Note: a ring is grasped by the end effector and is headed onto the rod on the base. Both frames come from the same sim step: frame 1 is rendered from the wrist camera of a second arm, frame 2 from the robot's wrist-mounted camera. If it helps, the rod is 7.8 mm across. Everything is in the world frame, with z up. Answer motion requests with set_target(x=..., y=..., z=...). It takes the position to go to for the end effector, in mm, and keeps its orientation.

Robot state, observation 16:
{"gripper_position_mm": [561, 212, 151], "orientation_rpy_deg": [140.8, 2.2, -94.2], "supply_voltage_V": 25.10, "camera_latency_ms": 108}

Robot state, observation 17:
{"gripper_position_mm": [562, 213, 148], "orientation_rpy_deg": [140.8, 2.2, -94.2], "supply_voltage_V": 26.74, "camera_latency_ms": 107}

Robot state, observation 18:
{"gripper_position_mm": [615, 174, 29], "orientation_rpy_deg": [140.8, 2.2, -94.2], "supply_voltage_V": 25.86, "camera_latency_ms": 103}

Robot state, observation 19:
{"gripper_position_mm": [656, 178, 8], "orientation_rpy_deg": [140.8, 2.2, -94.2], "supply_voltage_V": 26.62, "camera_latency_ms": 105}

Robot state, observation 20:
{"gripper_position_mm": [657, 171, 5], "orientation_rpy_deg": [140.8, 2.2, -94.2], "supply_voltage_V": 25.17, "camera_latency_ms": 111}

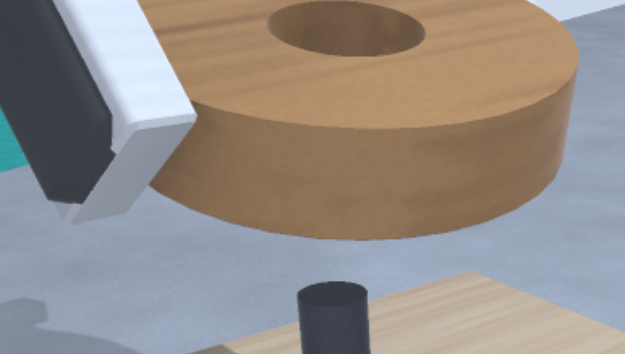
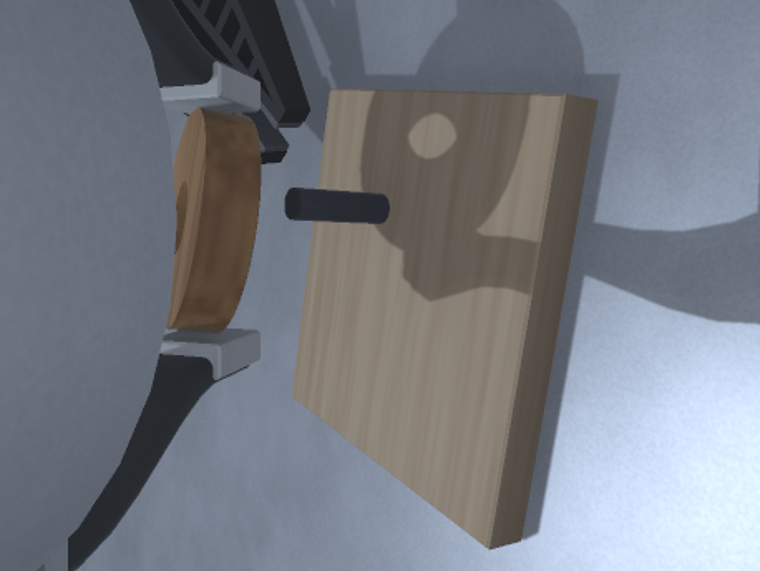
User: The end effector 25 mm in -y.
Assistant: set_target(x=657, y=146, z=5)
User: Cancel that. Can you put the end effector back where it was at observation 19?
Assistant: set_target(x=656, y=178, z=8)
